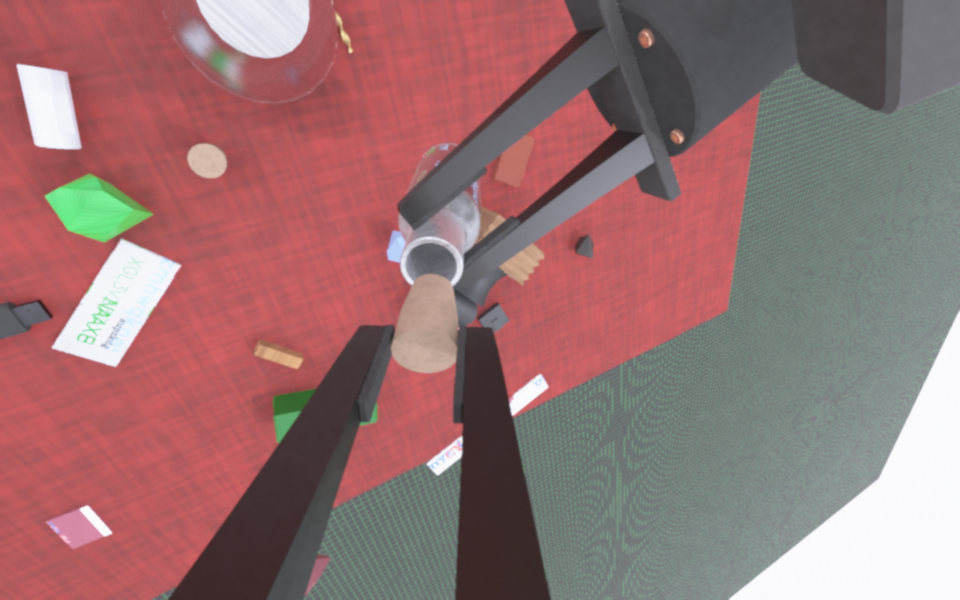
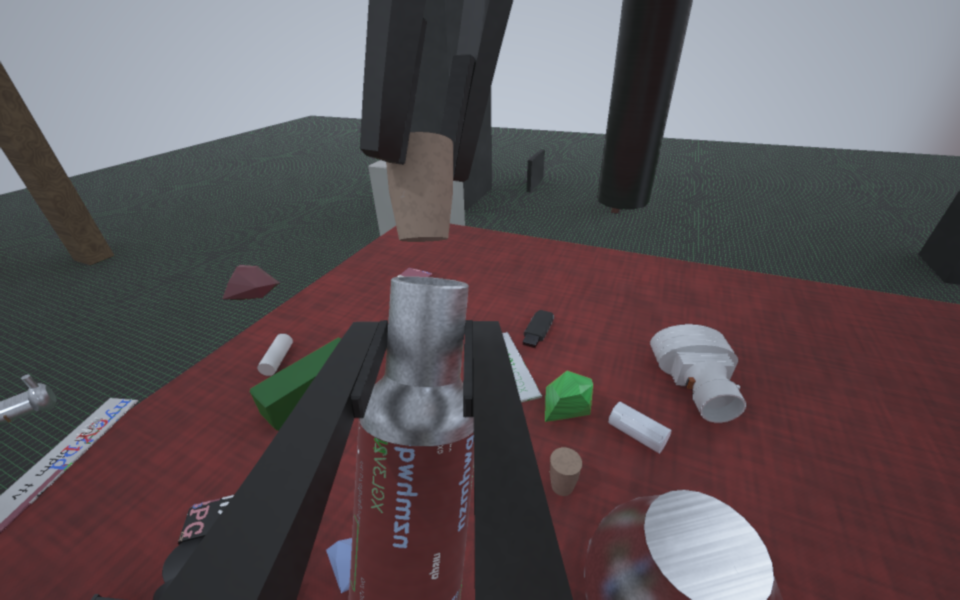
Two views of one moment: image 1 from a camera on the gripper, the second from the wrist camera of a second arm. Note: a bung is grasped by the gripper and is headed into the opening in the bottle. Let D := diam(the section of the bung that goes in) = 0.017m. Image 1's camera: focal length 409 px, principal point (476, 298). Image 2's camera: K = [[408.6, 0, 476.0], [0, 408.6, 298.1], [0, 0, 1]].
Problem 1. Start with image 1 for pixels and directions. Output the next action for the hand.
Swing the bung's tail end 10 degrees toward the camera, pivoting on its leading end. Move the bung 1.8 mm left and 1.9 mm toward the camera. Then push it straight in.
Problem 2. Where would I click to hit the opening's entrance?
(431, 266)
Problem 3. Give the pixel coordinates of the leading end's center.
(432, 290)
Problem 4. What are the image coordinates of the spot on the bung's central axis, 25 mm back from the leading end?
(424, 352)
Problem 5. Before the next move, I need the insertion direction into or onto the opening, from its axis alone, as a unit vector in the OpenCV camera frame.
[0.00, -0.55, 0.84]
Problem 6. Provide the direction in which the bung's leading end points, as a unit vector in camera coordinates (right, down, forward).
[0.01, -0.68, 0.73]
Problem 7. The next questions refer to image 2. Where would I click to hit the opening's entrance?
(430, 281)
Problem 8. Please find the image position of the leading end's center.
(423, 239)
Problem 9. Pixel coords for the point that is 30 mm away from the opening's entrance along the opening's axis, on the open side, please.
(439, 167)
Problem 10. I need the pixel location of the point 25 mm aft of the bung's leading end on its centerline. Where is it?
(418, 144)
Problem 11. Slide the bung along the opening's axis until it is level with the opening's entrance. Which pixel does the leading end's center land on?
(420, 280)
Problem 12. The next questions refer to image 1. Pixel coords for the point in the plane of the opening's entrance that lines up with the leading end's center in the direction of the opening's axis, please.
(435, 272)
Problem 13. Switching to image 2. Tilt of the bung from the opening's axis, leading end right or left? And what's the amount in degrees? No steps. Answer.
Right, 7 degrees
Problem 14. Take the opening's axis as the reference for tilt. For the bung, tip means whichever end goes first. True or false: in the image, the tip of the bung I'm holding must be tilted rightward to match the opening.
False
